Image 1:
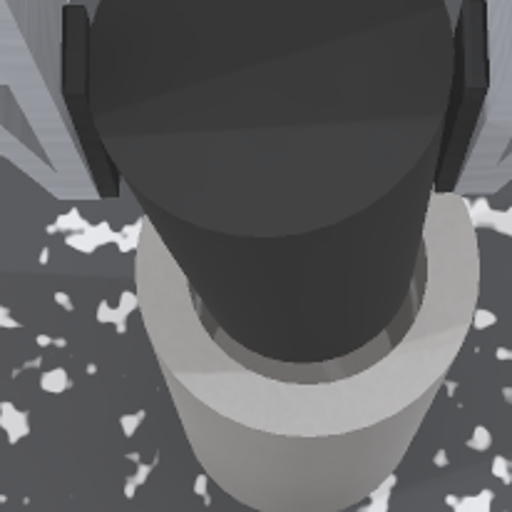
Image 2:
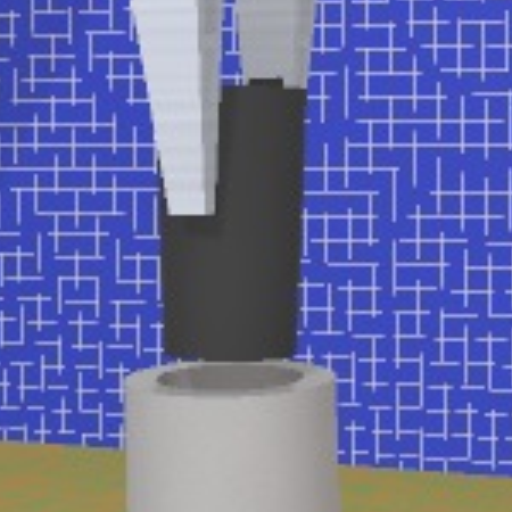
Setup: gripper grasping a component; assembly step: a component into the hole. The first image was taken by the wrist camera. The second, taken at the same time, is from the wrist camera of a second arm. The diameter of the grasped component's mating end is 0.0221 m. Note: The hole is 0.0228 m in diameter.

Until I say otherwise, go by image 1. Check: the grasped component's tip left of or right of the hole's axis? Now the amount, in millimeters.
0 mm
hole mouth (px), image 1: [307, 266]
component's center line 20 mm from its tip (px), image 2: [230, 224]
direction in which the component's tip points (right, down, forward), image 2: [0.00, 1.00, -0.04]
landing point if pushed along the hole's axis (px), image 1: [303, 266]
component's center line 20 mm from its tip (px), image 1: [289, 177]
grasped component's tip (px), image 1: [304, 255]
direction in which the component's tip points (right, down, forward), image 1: [0.08, 0.18, 0.98]
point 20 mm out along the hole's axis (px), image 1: [311, 192]
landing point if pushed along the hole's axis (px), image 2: [230, 376]
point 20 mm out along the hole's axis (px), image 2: [226, 247]
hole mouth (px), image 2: [229, 377]
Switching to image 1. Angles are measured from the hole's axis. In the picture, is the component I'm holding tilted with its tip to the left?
No
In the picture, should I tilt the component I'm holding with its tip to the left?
Yes
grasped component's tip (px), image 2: [230, 354]
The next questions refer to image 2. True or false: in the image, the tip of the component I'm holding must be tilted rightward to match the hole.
True
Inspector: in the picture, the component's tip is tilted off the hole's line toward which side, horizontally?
Left
